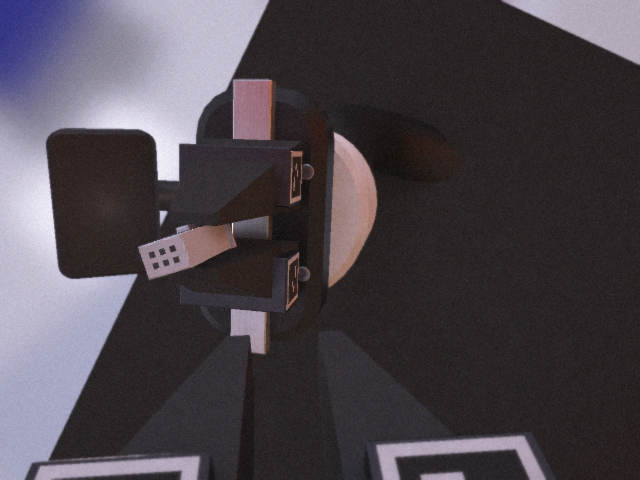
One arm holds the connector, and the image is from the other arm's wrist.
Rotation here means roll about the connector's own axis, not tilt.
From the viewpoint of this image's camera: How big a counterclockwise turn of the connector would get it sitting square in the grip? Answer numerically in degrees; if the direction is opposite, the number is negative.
-20
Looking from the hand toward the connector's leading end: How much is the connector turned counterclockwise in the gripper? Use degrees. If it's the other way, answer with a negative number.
-20
